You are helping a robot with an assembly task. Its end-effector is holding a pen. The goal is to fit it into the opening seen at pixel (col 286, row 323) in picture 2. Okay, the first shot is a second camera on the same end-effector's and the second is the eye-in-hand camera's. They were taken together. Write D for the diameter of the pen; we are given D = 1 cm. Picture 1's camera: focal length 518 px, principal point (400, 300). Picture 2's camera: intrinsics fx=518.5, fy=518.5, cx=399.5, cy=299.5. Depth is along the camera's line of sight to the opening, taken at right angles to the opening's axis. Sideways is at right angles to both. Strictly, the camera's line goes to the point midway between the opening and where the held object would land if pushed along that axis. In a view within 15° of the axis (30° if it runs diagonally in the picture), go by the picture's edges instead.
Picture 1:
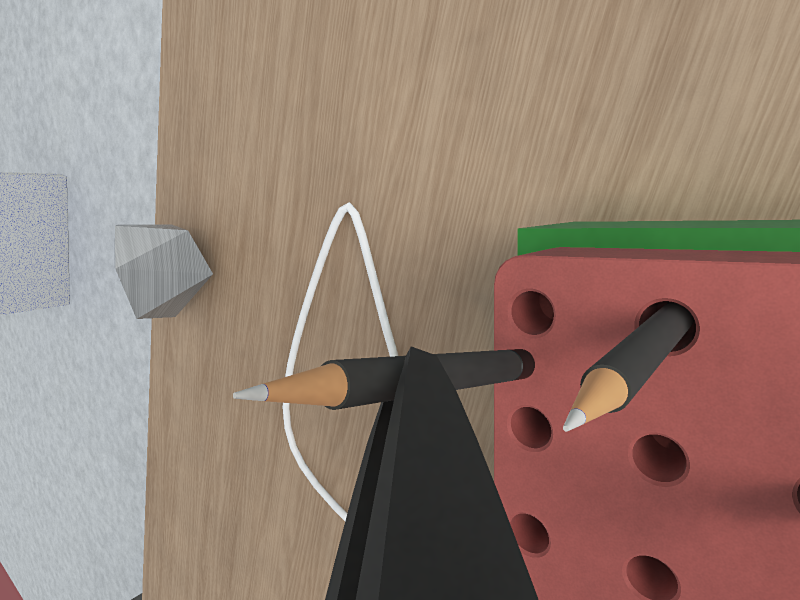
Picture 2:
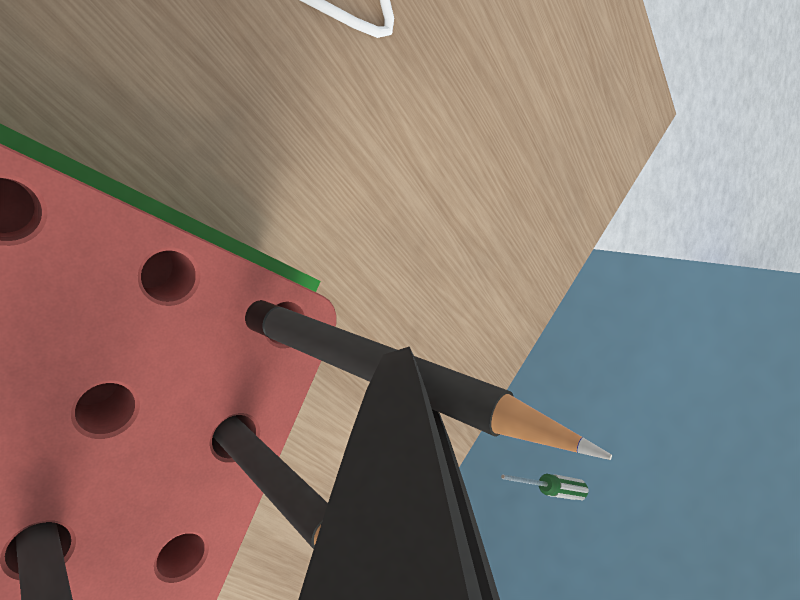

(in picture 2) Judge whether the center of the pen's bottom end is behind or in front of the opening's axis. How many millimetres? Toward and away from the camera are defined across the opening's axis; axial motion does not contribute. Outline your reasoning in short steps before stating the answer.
Picture 2: leading end at (257, 314), opening at (286, 323)
Picture 1: leading end at (522, 363), opening at (530, 313)
Let g be the gap along the axis, d the offset away from picture 2's camera, and s the offset downward in picture 2
s ≈ 1.6 mm
In picture 2 it looks -9.5 mm out along the axis: 0.49 g + 0.87 d - 0.01 s = -9.5
In picture 1 it looks 9.6 mm out along the axis: 0.43 g - 0.48 d - 0.77 s = 9.6
Solving: g = 8.0 mm, d = -15.4 mm
Answer: In front, 15.4 mm
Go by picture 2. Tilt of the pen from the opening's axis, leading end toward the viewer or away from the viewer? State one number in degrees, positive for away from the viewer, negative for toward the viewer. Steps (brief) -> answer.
Leading end at (257, 314)
50 mm back along its center line: (372, 361)
If it were straight, that would be at (341, 357)
The difference has a component of 32.1 px away from the viewer
At about 3.19 px/mm, that's 32.1 / 3.19 = 10.1 mm
Its back end leans asin(10.1 / 50) = 12° that way, so its leading end points toward the viewer
Answer: -12
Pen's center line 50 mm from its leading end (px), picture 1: (437, 373)
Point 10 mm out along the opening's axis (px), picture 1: (518, 319)
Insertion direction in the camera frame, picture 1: [0.60, -0.16, 0.78]
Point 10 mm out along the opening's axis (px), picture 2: (300, 330)
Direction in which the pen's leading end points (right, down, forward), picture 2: [-0.76, -0.22, 0.62]
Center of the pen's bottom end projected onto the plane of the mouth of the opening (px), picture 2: (246, 309)
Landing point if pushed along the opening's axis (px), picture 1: (531, 357)
